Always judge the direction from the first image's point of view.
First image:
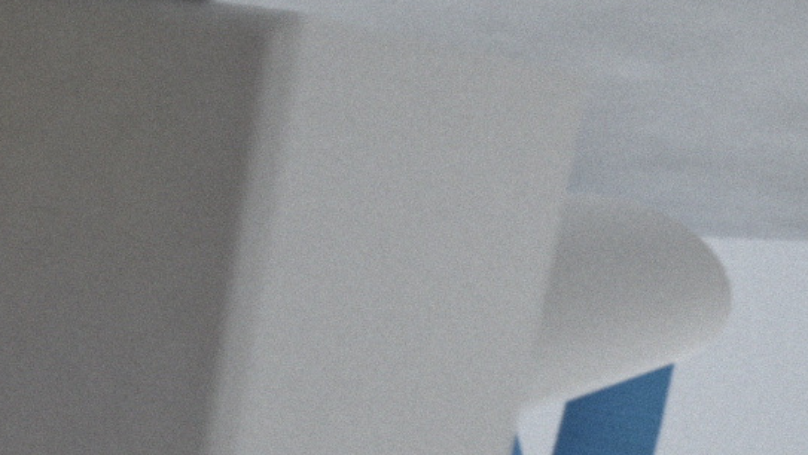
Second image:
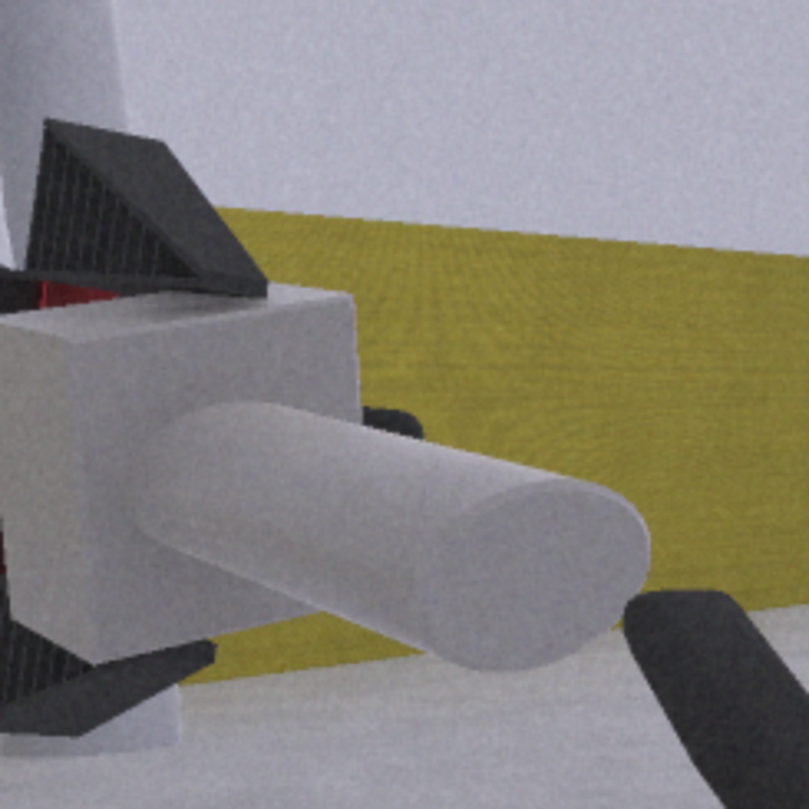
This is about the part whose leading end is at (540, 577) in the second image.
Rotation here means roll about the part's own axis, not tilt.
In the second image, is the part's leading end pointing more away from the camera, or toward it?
Toward

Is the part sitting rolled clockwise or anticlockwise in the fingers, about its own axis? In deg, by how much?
16 deg clockwise

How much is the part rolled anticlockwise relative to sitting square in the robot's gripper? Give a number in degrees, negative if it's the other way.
-16
